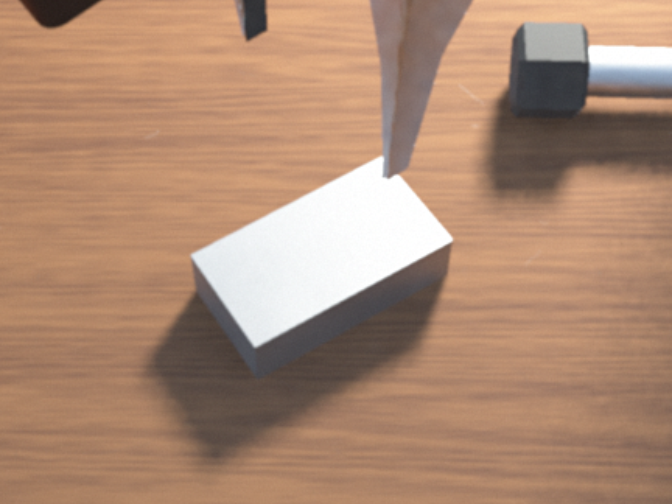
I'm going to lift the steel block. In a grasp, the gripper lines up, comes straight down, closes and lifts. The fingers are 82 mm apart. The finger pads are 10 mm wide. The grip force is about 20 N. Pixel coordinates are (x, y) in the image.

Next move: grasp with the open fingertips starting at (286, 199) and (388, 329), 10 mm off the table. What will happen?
It's held firmly, and lifts cleanly.
